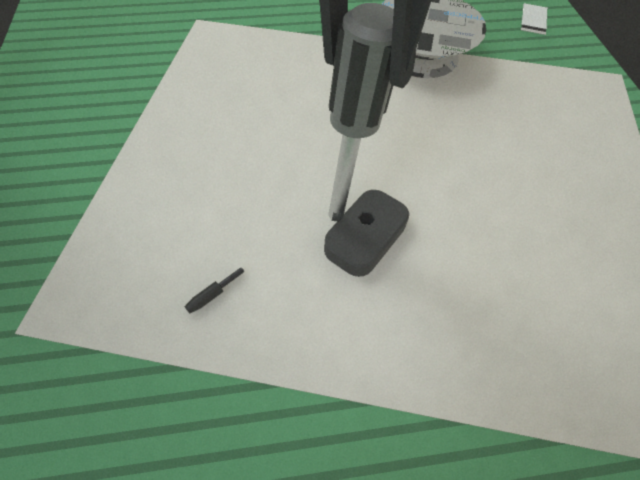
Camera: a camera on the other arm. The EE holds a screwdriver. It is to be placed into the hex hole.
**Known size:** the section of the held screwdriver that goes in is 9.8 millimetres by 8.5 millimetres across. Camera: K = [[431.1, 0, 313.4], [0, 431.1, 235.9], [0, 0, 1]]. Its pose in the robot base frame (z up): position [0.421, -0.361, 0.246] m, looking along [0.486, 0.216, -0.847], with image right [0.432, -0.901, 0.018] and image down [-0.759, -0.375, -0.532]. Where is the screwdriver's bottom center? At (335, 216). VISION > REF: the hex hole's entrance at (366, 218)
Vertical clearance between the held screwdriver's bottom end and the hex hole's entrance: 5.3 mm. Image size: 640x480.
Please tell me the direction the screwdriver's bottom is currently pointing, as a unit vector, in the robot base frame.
[-0.05, 0.04, -1.00]
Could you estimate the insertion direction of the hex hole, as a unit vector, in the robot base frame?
[0.00, 0.00, -1.00]
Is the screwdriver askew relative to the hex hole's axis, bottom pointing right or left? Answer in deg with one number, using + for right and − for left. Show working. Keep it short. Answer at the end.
Bottom at (335, 216)
50 mm back along its center line: (346, 162)
If it were straight, that would be at (341, 164)
The difference has a component of 4.9 px right
At about 1.84 px/mm, that's 4.9 / 1.84 = 2.7 mm
Its top leans asin(2.7 / 50) = 3° that way, so its bottom points left
Answer: -3
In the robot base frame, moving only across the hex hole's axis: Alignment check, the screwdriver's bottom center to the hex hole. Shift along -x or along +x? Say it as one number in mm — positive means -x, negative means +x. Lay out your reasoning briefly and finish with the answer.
Move right ≈ 20.0 mm, along [0.27, -0.96, 0.00]
Move farther from the camera ≈ 6.3 mm, along [0.96, 0.27, 0.00]
x: 20.0 × 0.27 + 6.3 × 0.96 = 11.4 mm
Answer: -11.4
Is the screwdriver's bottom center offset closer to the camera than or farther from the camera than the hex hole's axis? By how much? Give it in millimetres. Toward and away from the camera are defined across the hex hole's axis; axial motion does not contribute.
6.3 mm closer
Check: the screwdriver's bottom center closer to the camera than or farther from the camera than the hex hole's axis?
closer
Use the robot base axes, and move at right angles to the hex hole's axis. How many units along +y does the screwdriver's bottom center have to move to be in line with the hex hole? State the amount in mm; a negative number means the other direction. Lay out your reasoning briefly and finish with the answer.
Move right ≈ 20.0 mm, along [0.27, -0.96, 0.00]
Move farther from the camera ≈ 6.3 mm, along [0.96, 0.27, 0.00]
y: 20.0 × -0.96 + 6.3 × 0.27 = -17.5 mm
Answer: -17.5
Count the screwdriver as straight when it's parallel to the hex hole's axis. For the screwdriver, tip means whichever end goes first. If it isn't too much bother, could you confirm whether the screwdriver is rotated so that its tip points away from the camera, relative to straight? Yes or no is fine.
No
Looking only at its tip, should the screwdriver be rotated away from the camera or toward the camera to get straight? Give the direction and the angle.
Away from the camera, 2°
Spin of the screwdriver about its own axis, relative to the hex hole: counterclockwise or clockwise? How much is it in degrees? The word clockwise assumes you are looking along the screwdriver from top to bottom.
2° counterclockwise
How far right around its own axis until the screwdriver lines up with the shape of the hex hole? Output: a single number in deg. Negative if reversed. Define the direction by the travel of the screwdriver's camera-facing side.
-2
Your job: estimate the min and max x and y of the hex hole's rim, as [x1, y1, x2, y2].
[359, 212, 374, 224]
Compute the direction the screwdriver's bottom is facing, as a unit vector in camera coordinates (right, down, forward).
[-0.08, 0.55, 0.83]
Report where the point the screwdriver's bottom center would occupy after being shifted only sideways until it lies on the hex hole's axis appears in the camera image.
(367, 213)
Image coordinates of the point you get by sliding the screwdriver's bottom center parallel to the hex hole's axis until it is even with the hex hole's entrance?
(335, 221)
